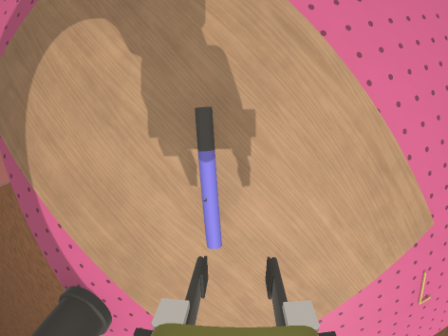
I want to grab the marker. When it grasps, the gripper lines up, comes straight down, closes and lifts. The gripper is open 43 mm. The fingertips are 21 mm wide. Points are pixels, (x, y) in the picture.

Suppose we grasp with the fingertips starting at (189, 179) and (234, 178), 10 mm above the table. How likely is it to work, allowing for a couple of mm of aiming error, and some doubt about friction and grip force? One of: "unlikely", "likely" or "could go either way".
could go either way
